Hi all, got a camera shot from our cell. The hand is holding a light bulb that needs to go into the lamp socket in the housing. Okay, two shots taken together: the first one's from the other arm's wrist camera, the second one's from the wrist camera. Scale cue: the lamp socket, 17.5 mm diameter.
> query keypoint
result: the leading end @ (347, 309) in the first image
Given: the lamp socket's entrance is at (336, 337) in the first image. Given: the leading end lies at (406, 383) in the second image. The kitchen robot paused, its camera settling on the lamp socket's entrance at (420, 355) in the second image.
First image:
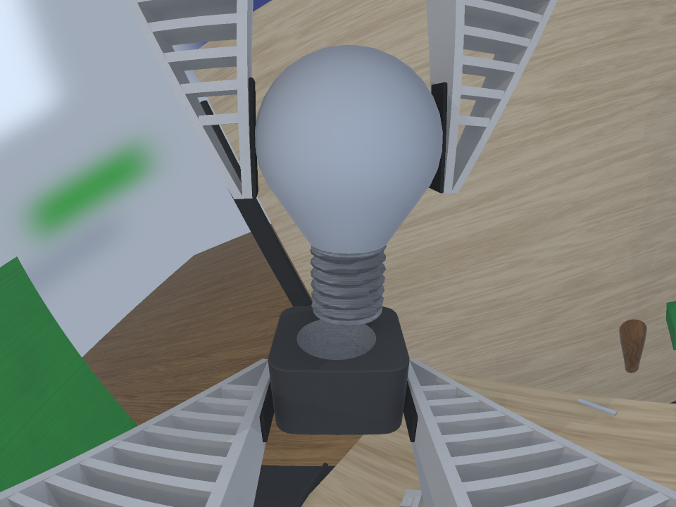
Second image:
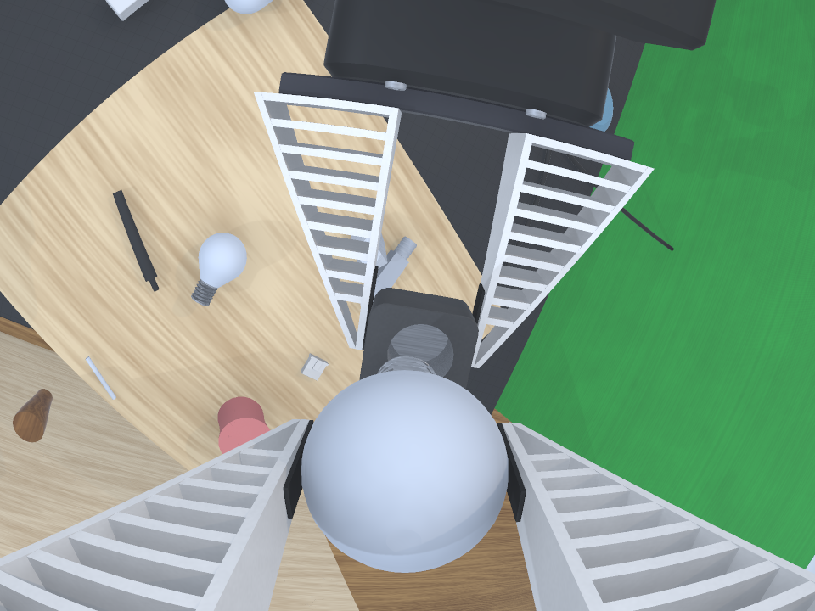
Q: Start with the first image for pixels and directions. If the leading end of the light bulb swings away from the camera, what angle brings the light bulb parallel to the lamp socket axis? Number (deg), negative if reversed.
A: 0.0
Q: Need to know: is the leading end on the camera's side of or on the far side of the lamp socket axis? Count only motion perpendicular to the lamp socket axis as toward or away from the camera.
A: Far side
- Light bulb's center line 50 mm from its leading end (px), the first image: (348, 85)
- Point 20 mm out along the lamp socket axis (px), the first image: (336, 251)
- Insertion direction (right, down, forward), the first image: [0.00, 0.95, 0.33]
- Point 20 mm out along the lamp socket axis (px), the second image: (422, 388)
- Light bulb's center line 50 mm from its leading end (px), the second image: (404, 508)
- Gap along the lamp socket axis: 3.0 mm
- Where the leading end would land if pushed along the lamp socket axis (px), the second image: (406, 379)
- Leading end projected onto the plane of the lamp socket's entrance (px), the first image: (347, 320)
